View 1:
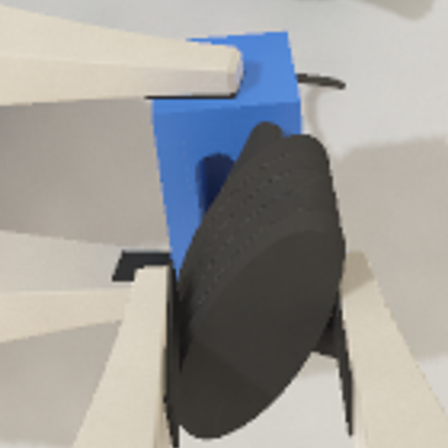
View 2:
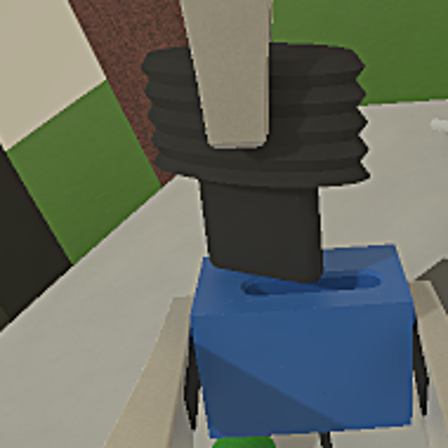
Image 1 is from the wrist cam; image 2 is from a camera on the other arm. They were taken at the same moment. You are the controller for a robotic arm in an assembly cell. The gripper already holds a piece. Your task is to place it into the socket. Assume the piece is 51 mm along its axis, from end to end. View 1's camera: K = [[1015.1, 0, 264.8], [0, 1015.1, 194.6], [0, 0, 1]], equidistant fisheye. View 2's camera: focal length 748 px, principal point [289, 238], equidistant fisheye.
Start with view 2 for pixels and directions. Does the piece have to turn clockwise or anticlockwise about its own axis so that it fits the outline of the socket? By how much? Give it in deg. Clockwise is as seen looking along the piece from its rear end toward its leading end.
anticlockwise, 28°

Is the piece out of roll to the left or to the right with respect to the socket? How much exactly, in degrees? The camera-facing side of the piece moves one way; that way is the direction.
left, 28°

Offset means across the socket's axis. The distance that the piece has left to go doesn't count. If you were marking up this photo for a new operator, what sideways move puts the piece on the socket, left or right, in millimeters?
Right, 11 mm

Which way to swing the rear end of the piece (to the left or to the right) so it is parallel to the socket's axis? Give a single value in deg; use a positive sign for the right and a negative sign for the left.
0

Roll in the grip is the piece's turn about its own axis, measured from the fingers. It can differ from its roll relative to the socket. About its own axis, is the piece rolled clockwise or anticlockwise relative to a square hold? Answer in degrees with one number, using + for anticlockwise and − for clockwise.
-28

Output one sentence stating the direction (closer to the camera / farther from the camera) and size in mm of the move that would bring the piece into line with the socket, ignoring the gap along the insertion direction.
Move it 5 mm closer to the camera.

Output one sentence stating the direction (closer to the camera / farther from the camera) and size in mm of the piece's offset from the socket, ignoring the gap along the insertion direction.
The piece is 5 mm farther from the camera.
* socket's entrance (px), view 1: [223, 218]
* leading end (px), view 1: [243, 178]
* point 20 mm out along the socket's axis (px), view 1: [226, 276]
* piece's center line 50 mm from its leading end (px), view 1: [253, 339]
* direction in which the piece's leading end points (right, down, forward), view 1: [-0.05, -0.55, 0.83]
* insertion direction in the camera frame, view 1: [-0.06, -0.56, 0.83]
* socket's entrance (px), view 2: [312, 282]
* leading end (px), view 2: [265, 269]
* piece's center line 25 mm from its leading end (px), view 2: [254, 168]
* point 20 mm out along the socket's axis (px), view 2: [307, 200]
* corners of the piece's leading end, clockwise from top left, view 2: [208, 266], [222, 255], [324, 272], [312, 284]
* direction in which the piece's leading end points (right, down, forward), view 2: [0.08, 0.91, 0.41]
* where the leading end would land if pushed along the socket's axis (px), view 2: [265, 275]
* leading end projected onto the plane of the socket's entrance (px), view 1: [243, 173]

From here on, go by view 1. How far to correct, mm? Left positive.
5 mm

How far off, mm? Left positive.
-5 mm

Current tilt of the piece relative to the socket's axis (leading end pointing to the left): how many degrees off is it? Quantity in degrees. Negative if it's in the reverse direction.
-1
